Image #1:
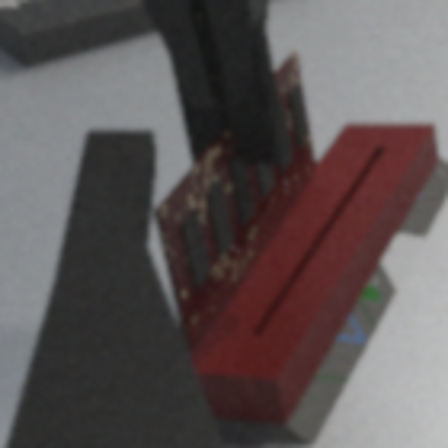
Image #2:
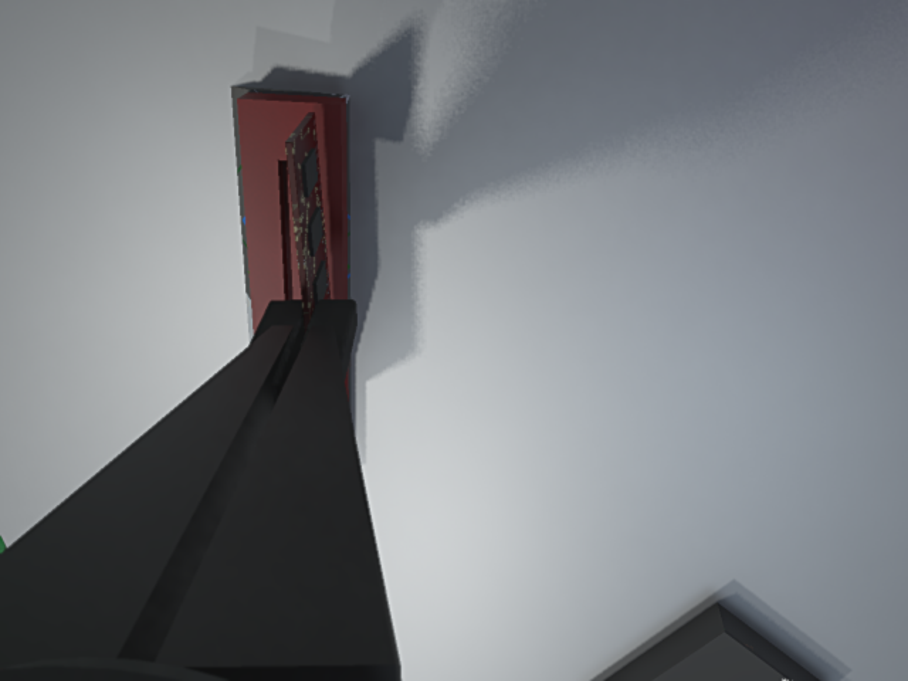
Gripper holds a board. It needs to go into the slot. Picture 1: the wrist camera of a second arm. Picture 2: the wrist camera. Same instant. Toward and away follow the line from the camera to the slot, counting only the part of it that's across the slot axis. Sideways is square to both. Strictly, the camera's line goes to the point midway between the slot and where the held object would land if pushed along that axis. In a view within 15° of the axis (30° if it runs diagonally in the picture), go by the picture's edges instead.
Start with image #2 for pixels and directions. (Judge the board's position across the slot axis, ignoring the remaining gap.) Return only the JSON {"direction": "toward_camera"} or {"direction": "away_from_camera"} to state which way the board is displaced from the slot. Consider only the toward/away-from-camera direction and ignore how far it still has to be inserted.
{"direction": "toward_camera"}
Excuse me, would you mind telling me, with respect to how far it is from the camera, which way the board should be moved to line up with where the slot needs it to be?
Farther from the camera
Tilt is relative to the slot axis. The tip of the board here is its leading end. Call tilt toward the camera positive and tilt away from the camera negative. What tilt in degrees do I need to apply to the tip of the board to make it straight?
-2°
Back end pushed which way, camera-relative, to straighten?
Toward the camera.
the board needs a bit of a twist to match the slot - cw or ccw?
cw
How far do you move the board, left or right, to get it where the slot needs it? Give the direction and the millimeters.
5 mm left
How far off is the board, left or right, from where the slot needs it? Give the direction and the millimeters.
5 mm right
